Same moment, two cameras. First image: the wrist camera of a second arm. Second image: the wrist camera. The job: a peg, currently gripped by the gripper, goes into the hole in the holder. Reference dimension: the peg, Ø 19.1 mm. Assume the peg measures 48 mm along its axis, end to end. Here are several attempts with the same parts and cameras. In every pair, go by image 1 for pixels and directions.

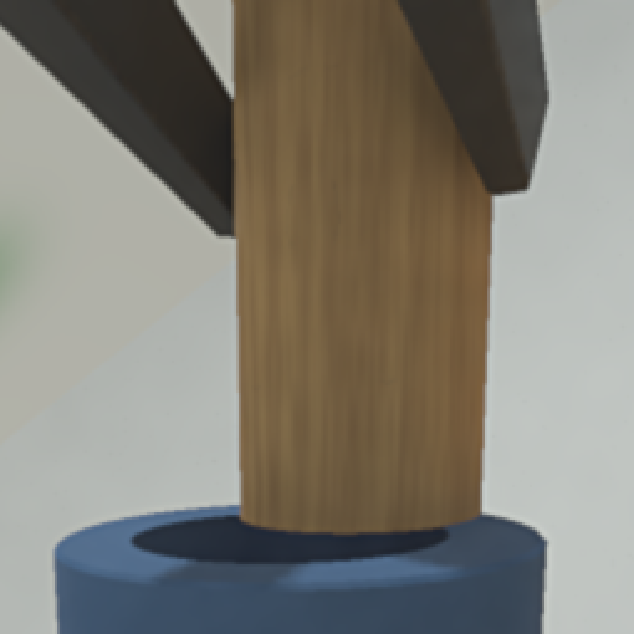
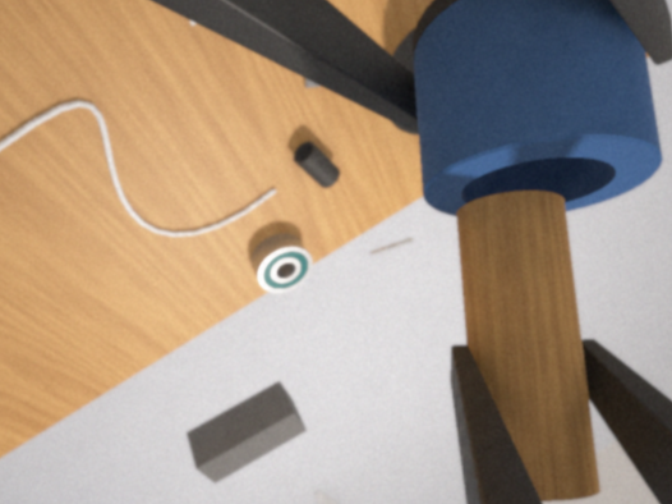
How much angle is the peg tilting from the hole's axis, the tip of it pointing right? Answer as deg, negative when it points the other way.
0
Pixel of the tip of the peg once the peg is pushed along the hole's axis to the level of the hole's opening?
(355, 515)
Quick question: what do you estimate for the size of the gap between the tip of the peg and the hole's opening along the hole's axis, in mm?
0.3 mm

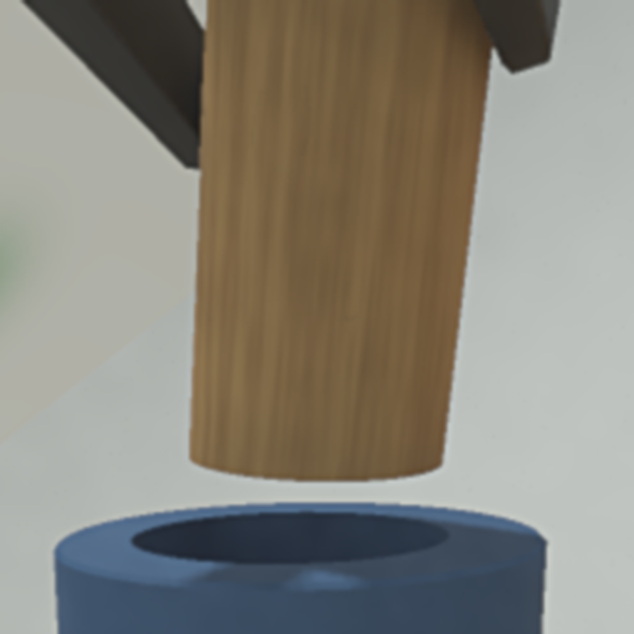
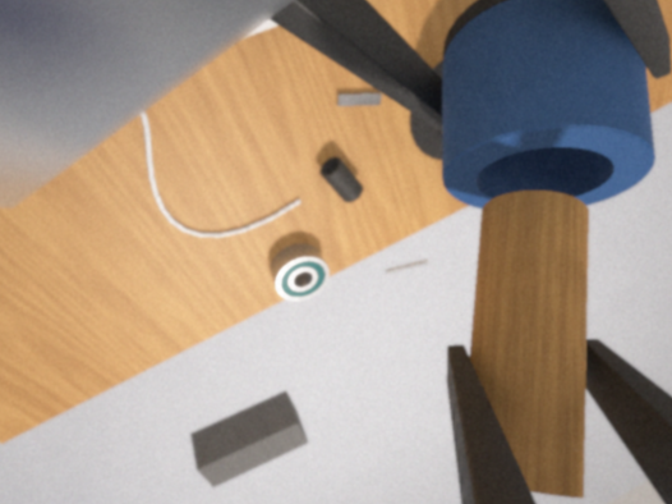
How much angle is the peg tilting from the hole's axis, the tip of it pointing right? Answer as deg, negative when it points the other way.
-4
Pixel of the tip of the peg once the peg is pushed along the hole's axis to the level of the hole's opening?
(310, 528)
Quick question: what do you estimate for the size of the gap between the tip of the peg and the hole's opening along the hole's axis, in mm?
5.8 mm

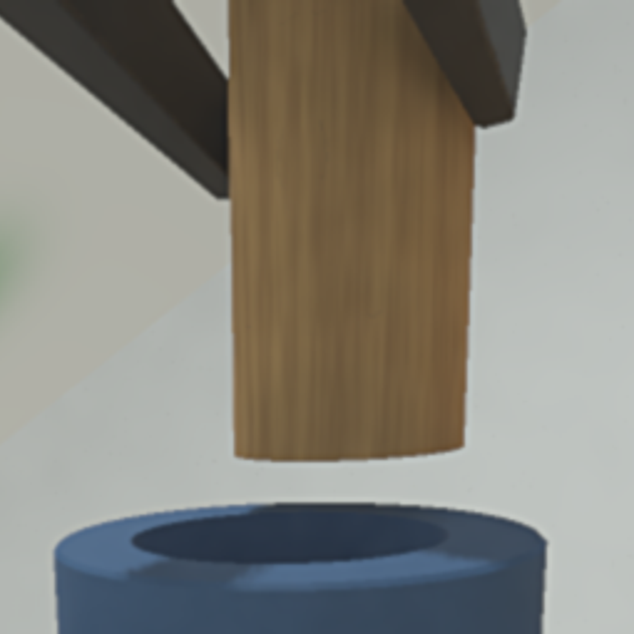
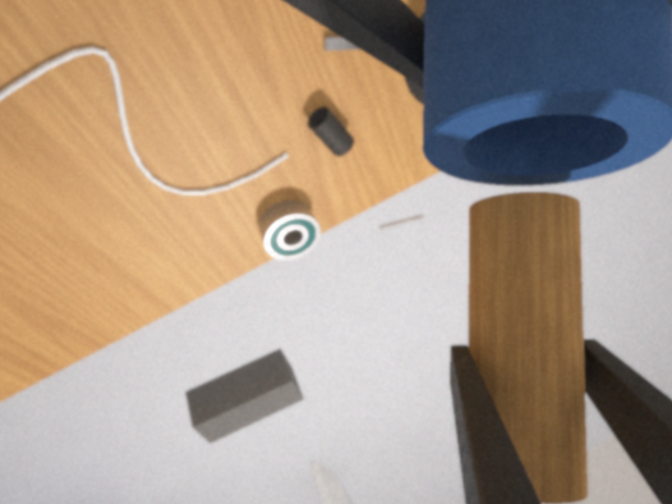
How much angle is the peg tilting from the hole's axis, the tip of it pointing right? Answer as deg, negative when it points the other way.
0
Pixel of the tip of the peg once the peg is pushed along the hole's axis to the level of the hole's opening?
(343, 507)
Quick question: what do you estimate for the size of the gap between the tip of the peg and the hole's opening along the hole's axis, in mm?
5.2 mm

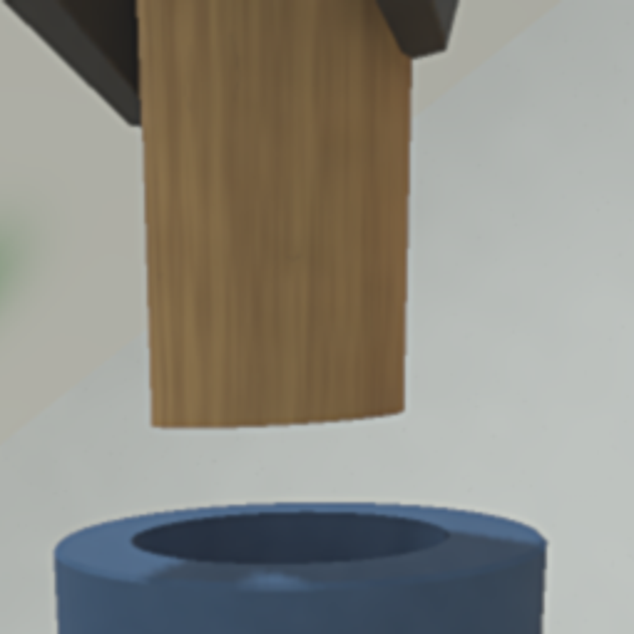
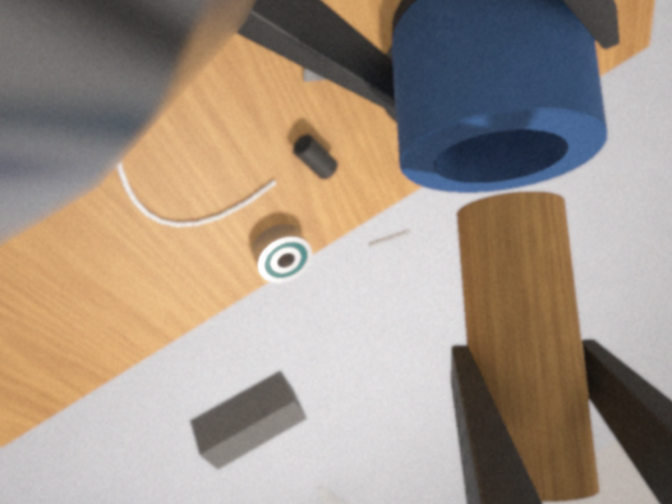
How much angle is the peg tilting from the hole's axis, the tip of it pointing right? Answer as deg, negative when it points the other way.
0
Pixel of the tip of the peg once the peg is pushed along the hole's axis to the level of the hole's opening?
(273, 531)
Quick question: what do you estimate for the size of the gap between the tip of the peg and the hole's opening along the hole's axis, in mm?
9.1 mm

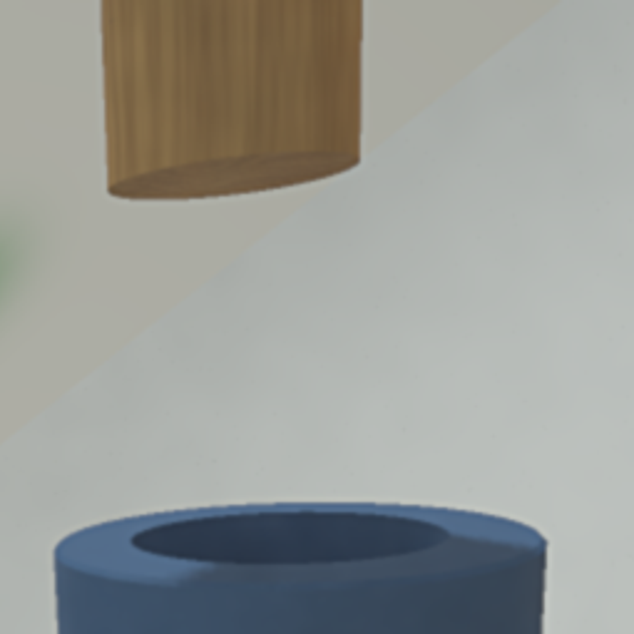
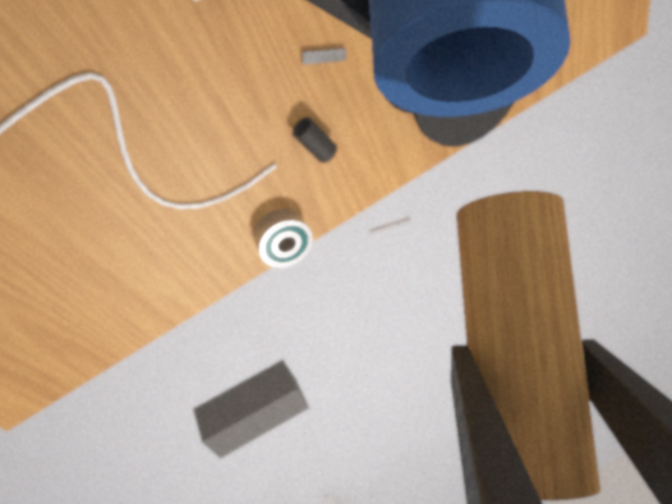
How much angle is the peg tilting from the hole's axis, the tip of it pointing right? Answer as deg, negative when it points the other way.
0
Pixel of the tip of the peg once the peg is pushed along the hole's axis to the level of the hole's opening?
(234, 527)
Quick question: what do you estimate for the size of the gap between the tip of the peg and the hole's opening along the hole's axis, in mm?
27.8 mm

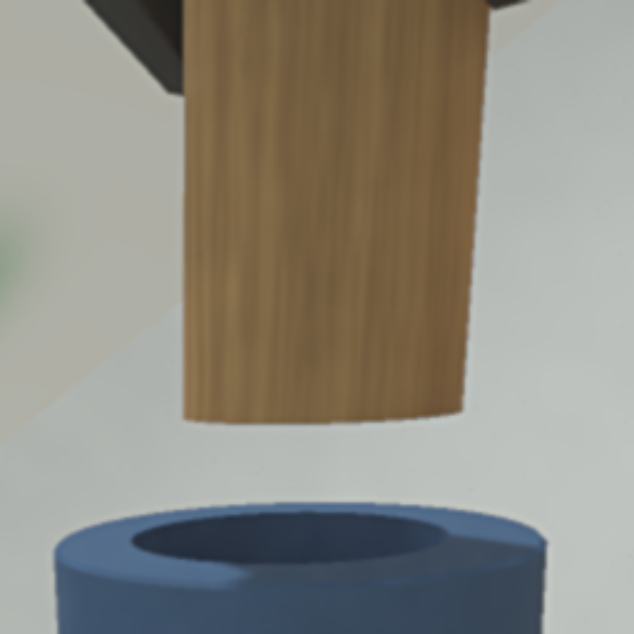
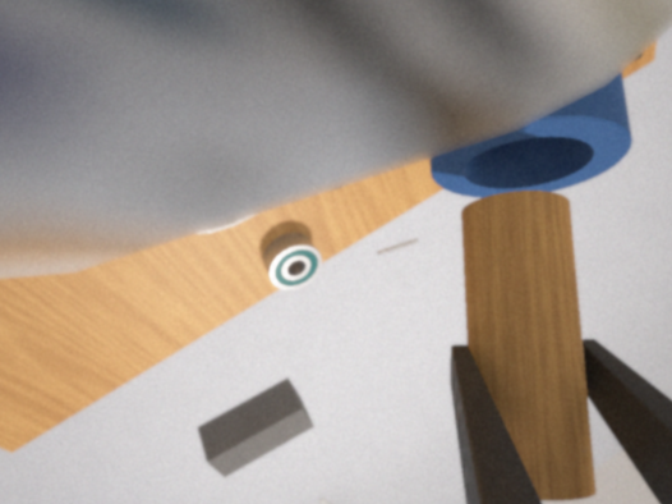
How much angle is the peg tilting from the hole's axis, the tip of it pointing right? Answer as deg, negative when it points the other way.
-2
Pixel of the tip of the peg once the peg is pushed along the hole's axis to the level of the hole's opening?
(315, 543)
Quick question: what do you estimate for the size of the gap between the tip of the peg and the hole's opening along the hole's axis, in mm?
9.6 mm
